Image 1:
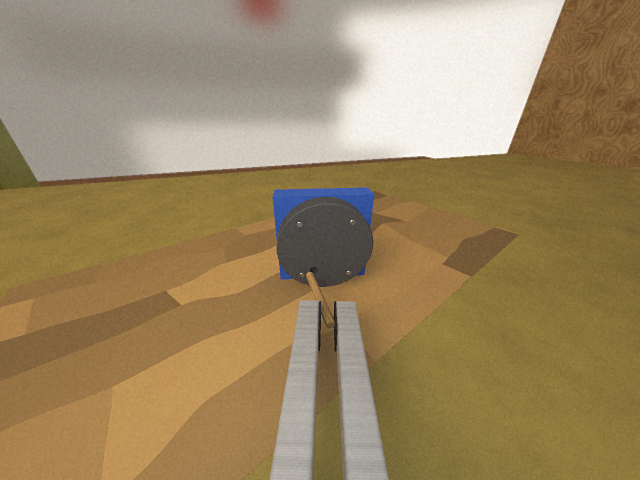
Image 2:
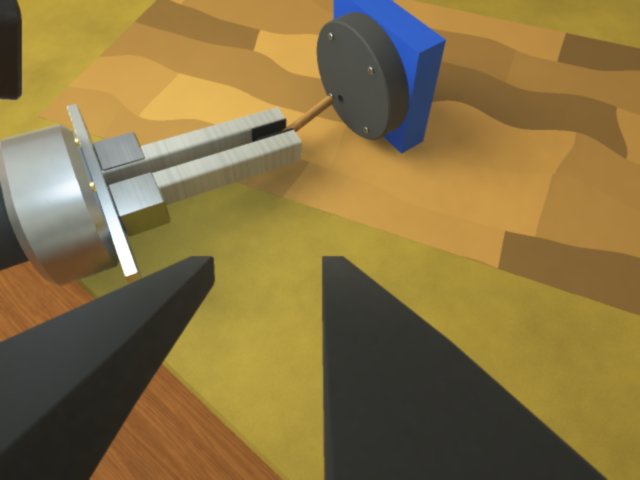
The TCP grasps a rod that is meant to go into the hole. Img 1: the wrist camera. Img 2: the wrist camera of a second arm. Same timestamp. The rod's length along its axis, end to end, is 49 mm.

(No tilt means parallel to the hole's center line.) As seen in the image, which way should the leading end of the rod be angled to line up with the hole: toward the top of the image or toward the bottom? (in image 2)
bottom
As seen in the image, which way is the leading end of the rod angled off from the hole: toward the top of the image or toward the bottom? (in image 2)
top
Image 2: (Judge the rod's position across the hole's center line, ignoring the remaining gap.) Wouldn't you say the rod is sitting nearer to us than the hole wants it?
No
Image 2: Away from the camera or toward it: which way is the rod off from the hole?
away
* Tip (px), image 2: (330, 99)
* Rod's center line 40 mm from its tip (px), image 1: (326, 313)
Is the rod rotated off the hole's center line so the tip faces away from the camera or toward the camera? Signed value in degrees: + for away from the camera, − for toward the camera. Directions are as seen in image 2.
8
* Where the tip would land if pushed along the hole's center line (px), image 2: (337, 96)
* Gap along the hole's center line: 6.0 mm
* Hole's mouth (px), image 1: (314, 270)
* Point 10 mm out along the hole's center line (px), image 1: (315, 278)
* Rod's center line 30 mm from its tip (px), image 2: (297, 124)
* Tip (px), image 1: (309, 274)
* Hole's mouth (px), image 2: (341, 99)
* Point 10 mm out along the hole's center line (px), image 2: (328, 105)
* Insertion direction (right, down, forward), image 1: [-0.09, -0.48, 0.87]
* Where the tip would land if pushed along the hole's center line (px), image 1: (309, 270)
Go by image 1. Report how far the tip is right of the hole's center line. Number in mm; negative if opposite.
-3.9
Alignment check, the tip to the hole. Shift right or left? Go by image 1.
Right
